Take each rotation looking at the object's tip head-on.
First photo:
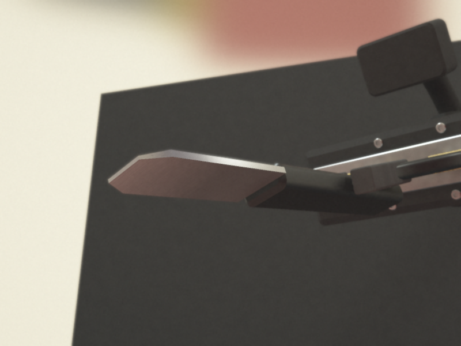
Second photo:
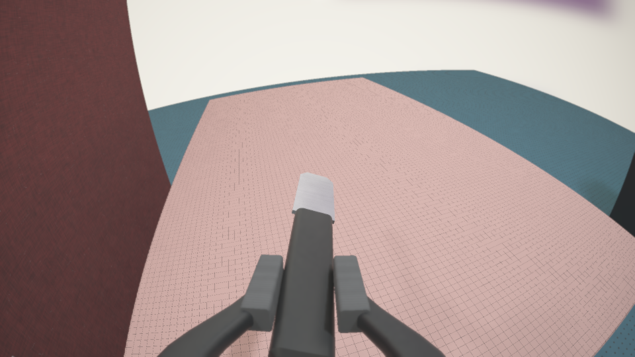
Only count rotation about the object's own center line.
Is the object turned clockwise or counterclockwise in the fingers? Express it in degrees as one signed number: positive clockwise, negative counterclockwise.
-16
